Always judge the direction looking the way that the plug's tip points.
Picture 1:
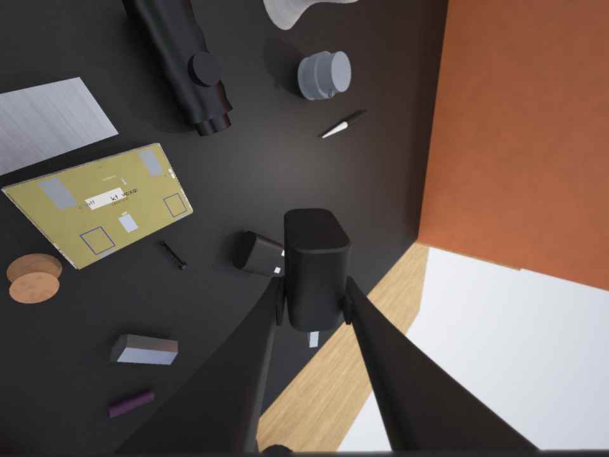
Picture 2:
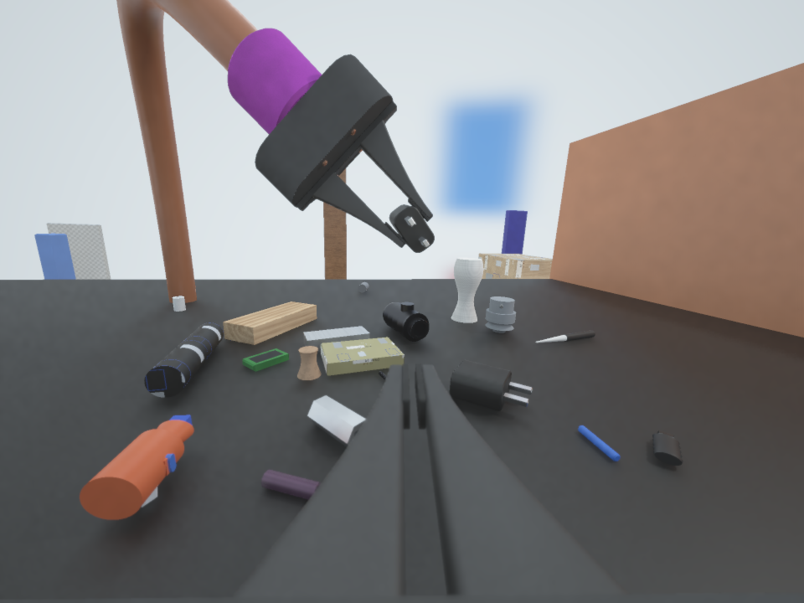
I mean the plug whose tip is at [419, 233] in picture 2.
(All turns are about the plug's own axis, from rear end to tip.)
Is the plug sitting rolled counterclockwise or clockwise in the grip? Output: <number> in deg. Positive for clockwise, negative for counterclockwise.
-8
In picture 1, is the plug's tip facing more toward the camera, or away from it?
away
